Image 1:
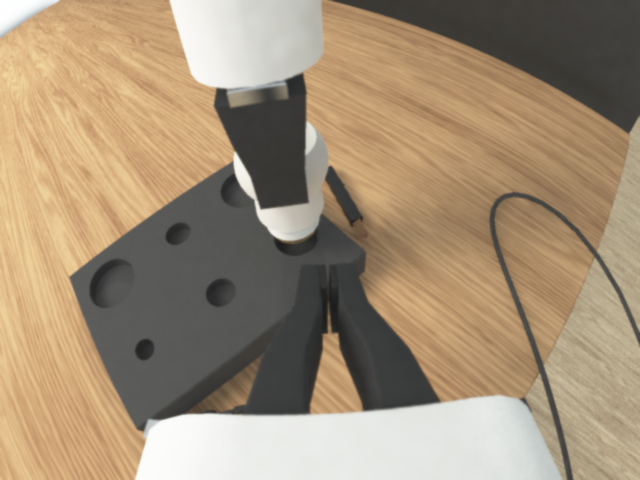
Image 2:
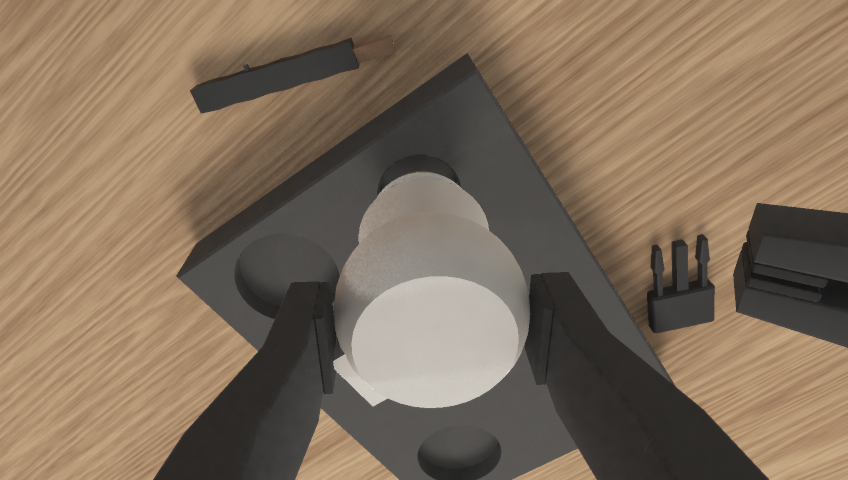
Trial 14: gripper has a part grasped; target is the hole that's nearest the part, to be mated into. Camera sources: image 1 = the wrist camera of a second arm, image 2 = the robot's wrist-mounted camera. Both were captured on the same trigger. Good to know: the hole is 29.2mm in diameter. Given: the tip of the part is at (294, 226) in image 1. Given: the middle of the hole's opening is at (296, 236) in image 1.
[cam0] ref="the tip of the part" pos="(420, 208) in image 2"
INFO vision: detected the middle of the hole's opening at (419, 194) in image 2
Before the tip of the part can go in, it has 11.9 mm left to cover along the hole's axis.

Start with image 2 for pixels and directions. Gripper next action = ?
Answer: It's lined up and straight, so push it straight in.
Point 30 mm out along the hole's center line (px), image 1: (290, 208)
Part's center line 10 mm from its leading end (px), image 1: (292, 216)
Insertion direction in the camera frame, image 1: [0.06, 0.55, 0.83]
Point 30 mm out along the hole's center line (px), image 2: (423, 233)
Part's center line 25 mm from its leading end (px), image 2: (424, 243)
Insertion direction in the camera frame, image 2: [-0.04, -0.49, 0.87]
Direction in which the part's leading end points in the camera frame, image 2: [-0.04, -0.48, 0.87]
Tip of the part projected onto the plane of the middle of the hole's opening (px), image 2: (419, 194)
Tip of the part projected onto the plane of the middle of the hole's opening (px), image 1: (296, 236)
